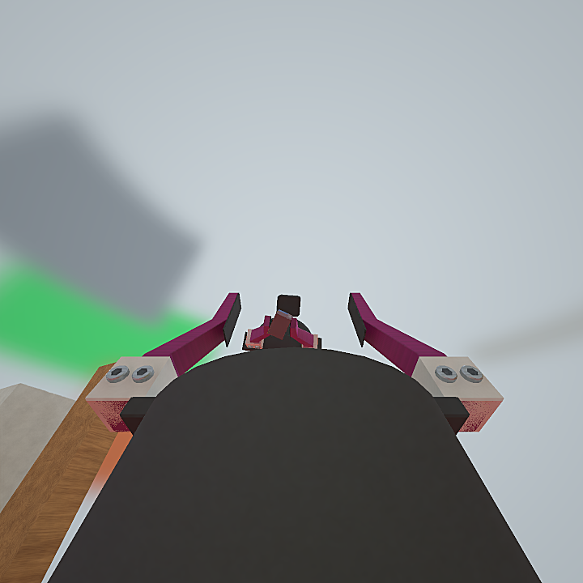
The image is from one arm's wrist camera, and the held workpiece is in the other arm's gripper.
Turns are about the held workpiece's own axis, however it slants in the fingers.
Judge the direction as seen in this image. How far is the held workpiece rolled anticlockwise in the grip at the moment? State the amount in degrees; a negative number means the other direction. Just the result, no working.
-20.0
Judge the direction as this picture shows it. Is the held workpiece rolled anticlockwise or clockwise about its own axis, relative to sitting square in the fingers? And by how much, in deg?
Clockwise, 20.0°
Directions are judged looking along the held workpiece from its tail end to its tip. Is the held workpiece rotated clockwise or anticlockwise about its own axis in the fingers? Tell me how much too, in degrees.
Anticlockwise, 20.0°
